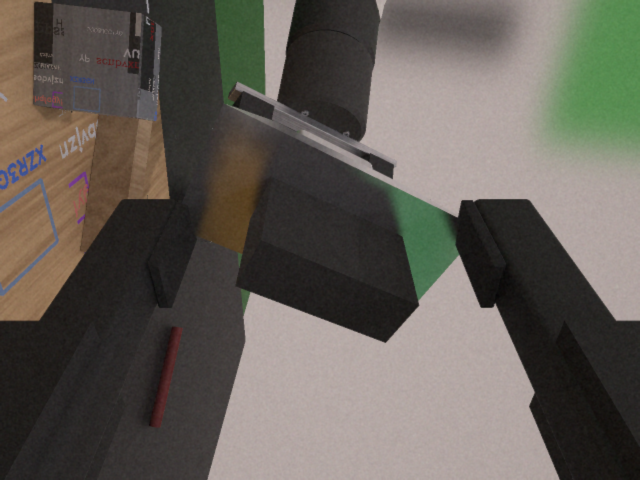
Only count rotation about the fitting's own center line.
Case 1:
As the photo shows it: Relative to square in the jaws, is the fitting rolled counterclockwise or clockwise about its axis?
clockwise

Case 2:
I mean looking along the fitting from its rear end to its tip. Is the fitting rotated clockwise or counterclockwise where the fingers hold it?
clockwise

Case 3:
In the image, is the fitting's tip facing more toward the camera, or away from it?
away

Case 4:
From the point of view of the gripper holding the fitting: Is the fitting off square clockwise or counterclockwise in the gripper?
clockwise
